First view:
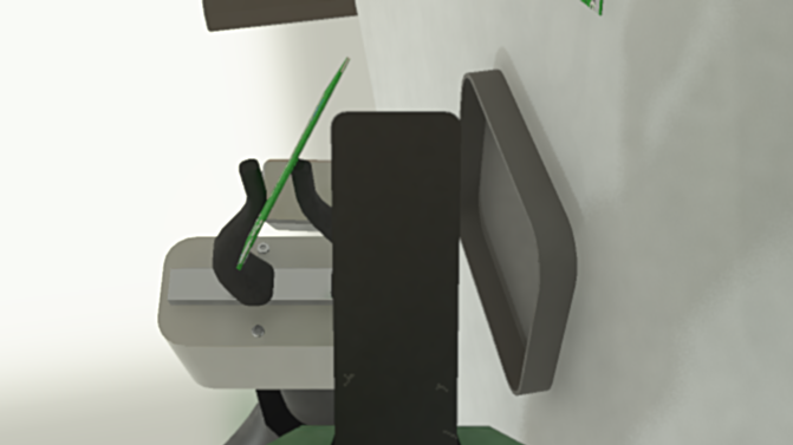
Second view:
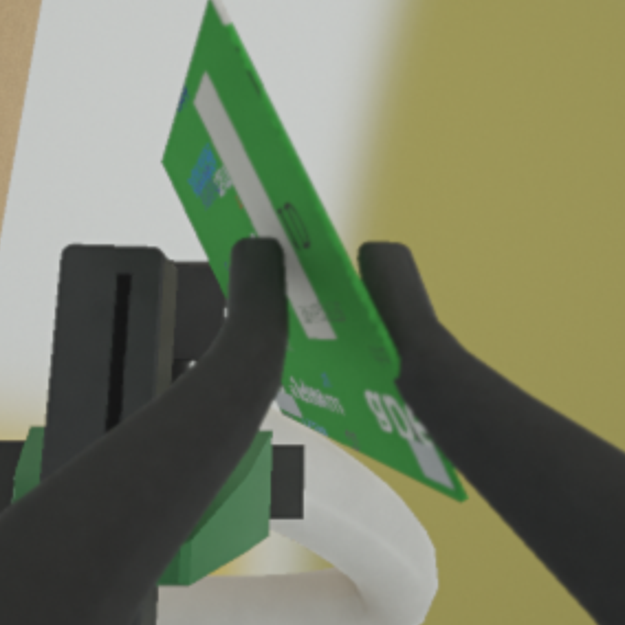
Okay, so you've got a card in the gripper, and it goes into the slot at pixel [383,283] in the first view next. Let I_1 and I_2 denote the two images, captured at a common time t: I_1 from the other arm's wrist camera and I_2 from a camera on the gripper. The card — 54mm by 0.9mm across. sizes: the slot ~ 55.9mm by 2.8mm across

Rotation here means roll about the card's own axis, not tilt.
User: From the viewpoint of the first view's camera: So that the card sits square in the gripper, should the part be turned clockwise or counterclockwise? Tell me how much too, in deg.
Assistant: Counterclockwise, 29°
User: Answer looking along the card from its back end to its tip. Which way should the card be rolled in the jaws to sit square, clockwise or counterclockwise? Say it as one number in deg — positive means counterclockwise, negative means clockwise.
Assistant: -29
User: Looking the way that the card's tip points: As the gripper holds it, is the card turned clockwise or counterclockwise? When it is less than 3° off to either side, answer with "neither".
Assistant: Counterclockwise
